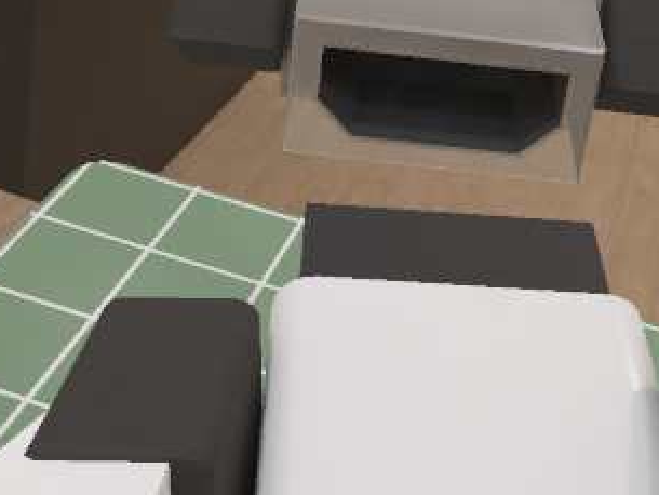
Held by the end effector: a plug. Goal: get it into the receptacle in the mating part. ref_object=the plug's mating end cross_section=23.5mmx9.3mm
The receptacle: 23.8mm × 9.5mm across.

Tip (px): (443, 256)
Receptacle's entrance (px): (440, 103)
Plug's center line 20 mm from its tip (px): (458, 434)
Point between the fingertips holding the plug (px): (464, 418)
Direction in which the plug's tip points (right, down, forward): [-0.06, -0.44, 0.89]
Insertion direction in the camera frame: [-0.01, -0.43, 0.90]
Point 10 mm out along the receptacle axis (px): (440, 160)
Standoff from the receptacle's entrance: 22.2 mm
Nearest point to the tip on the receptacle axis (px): (440, 241)
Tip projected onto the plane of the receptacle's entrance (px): (443, 116)
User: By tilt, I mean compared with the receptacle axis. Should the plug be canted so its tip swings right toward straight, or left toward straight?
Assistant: Right
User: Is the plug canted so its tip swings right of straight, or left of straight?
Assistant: Left
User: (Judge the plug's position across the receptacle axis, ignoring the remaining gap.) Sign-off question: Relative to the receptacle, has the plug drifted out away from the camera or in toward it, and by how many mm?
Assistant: Out away from the camera, 1.5 mm
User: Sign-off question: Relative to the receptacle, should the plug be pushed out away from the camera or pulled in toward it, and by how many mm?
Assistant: In toward the camera, 1.5 mm
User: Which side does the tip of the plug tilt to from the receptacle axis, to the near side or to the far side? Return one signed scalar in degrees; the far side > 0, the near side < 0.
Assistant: -1
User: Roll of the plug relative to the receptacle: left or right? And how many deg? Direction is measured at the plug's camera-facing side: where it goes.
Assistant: 0 degrees
